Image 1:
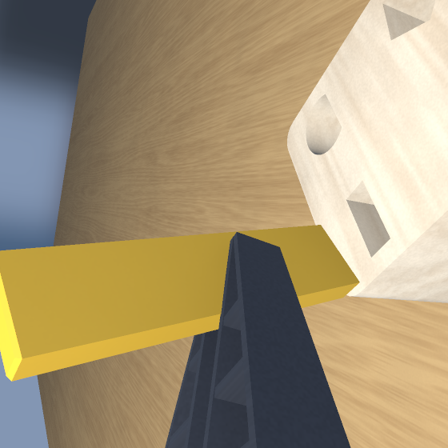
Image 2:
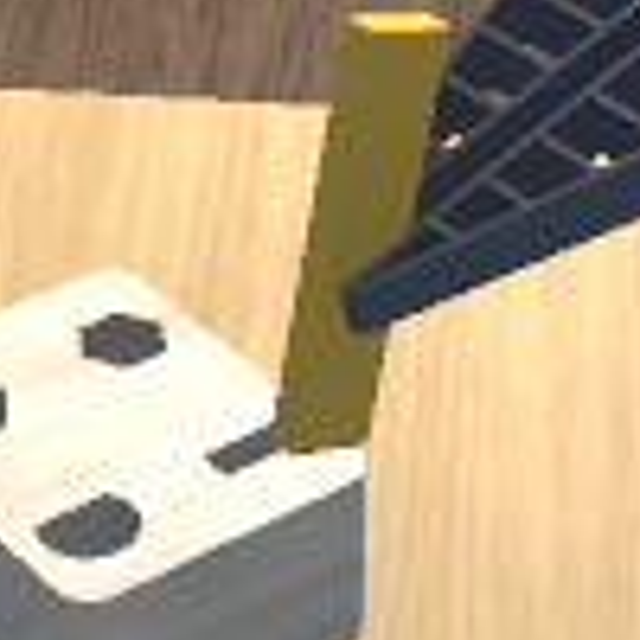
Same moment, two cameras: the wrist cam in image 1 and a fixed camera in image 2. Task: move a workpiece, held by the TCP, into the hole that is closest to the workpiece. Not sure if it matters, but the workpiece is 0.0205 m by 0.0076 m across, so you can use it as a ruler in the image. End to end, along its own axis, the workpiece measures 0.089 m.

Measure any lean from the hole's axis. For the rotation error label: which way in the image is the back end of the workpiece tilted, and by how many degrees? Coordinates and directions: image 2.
Right, 10°
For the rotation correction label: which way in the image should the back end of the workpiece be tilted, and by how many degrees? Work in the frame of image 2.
Left, 10°
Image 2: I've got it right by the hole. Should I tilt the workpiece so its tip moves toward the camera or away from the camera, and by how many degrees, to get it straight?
Tip away from the camera, 15°
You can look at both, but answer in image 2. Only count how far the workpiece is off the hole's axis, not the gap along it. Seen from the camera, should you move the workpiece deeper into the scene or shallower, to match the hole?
Deeper
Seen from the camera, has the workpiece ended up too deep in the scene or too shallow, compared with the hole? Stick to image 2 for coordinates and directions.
Too shallow
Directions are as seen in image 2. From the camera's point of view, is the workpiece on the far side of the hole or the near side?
The near side
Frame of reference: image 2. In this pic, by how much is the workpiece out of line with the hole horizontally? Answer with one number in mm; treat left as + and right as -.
-13.0 mm
